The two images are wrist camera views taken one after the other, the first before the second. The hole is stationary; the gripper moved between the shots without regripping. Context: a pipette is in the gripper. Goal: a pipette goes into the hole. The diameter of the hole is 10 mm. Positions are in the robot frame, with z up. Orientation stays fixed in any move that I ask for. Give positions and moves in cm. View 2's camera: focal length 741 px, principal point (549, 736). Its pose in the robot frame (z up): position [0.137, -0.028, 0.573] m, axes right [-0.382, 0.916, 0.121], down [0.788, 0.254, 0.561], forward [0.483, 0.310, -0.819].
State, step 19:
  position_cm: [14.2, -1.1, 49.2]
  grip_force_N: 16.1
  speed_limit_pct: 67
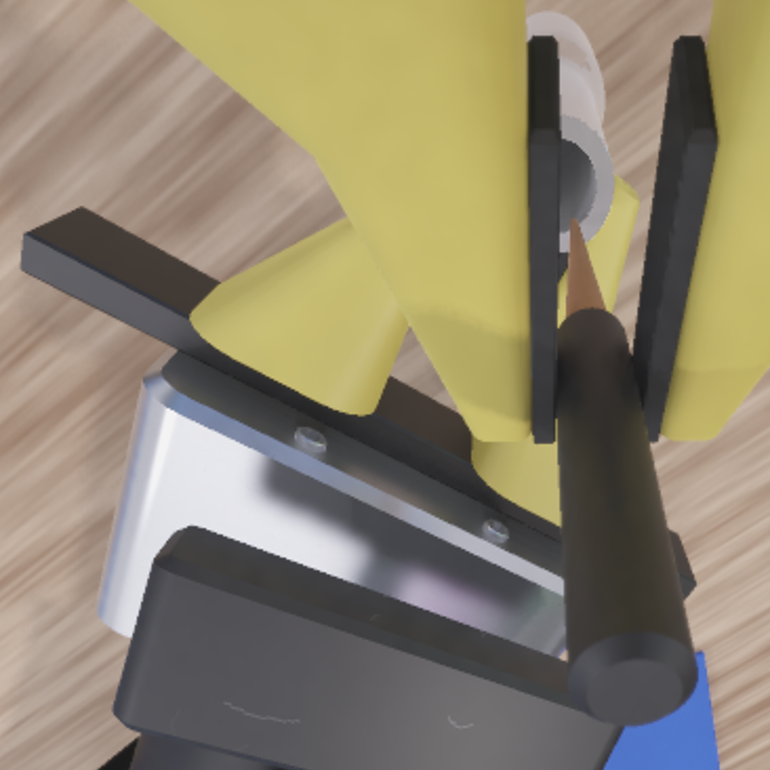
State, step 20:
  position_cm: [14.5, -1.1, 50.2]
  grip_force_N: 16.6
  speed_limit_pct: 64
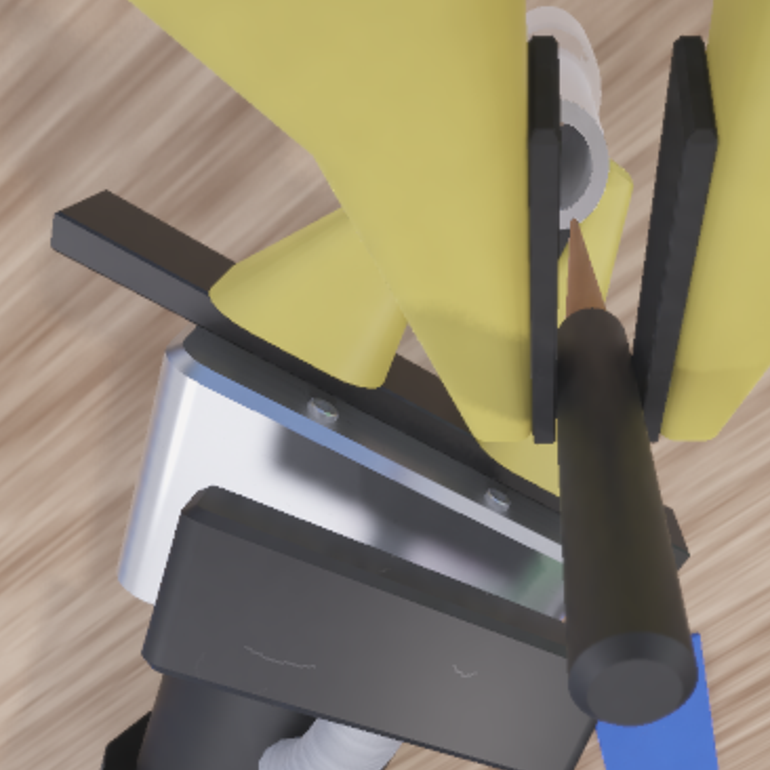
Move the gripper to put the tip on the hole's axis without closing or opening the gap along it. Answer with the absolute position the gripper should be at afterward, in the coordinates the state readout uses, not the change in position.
[14.3, -1.5, 50.3]
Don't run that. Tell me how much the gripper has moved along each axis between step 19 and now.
[0.3, 0.0, 1.0]
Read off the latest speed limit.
64%
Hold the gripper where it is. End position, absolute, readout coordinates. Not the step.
[14.5, -1.1, 50.2]
